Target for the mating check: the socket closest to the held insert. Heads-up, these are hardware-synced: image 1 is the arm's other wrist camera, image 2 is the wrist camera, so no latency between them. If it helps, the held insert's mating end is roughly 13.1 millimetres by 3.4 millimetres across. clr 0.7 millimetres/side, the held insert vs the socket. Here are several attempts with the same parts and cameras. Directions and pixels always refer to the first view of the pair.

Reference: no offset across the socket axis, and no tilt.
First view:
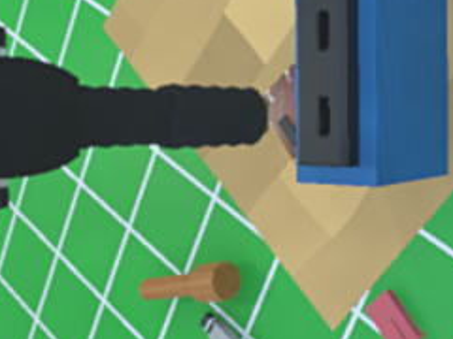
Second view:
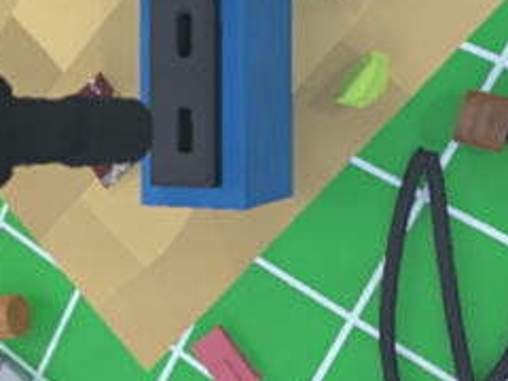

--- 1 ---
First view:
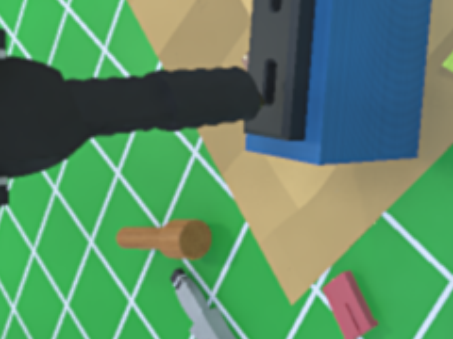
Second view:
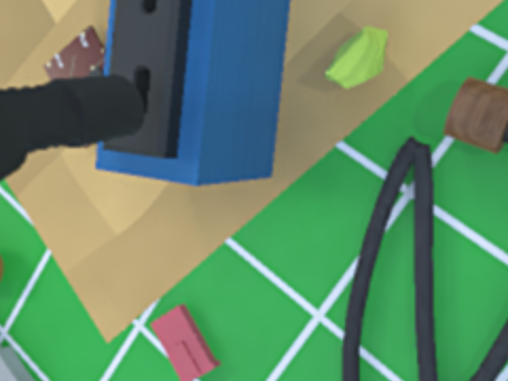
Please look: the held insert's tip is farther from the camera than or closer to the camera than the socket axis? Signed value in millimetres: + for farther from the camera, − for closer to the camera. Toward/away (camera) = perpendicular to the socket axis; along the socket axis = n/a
-0.5
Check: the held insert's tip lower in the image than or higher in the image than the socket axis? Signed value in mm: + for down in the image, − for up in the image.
+3.4
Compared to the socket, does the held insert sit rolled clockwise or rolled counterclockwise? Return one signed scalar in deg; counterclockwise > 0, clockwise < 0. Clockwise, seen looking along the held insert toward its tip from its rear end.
+36
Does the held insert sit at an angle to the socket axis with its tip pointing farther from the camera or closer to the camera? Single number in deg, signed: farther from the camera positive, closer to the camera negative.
+8
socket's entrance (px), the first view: (269, 82)
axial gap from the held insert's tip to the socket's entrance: 5.9 mm
